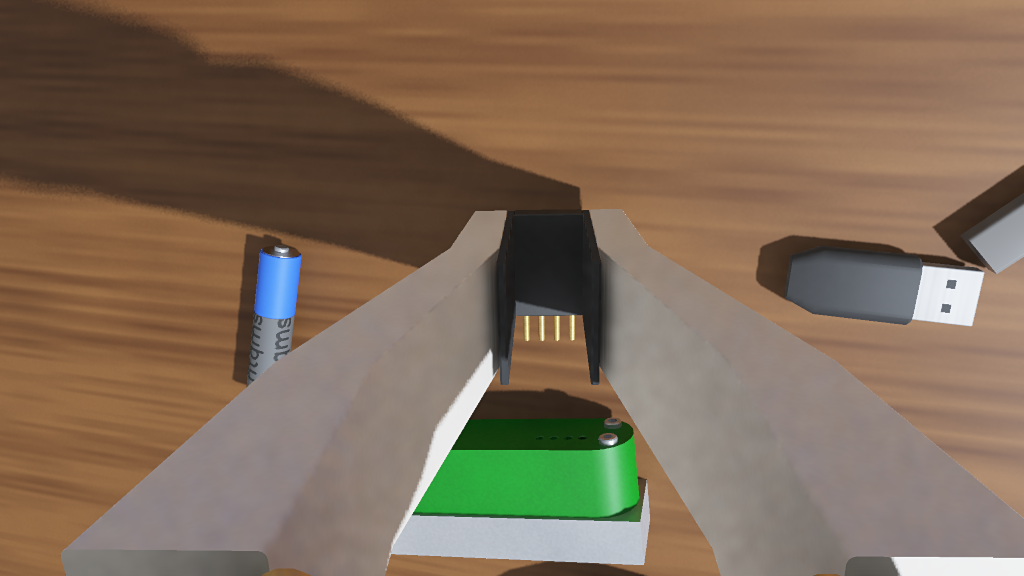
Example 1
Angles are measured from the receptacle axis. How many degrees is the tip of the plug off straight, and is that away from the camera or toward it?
7°, away from the camera
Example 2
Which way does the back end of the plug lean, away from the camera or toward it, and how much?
Toward the camera, 7 degrees.
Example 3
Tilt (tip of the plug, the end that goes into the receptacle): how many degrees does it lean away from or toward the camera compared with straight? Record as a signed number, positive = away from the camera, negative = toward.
7°
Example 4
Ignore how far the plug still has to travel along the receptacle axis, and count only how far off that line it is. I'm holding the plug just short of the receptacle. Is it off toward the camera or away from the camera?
It's off toward the camera.
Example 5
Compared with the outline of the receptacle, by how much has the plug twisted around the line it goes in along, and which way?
Anticlockwise, 11°.
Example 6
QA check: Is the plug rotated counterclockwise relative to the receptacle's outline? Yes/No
Yes
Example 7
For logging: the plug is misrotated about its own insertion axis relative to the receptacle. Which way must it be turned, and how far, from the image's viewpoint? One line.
clockwise 11 degrees
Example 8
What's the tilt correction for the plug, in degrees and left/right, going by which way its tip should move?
5° right
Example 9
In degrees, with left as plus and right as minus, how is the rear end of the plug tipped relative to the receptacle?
-5°
